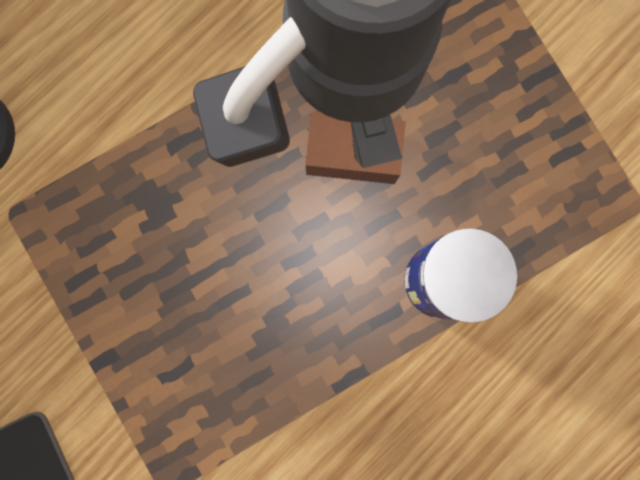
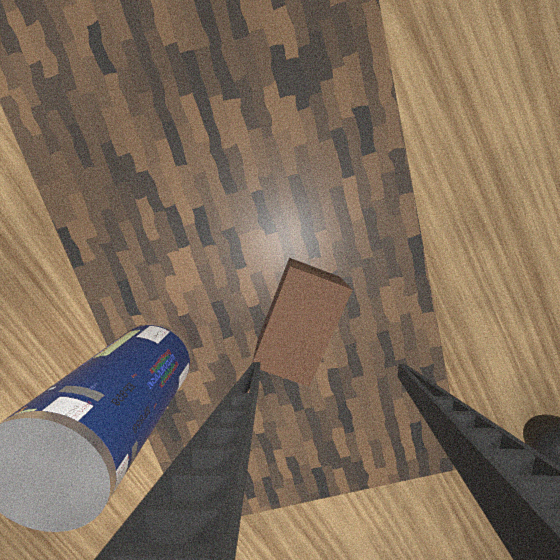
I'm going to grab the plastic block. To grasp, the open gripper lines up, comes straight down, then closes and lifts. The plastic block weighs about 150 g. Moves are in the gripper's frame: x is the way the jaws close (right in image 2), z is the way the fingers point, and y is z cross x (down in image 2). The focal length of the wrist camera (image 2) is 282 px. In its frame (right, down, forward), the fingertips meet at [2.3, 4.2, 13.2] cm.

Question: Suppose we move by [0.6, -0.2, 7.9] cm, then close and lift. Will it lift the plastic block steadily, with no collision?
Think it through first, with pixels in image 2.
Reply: Open fingertips: [276, 311] and [363, 312]
Their height above the table: 3.4 cm
Way in: a finger hits the plastic block at [272, 312].
Answer: No

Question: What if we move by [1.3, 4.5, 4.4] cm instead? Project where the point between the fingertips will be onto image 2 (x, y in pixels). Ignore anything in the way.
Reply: [335, 397]

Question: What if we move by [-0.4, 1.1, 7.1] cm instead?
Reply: [307, 331]
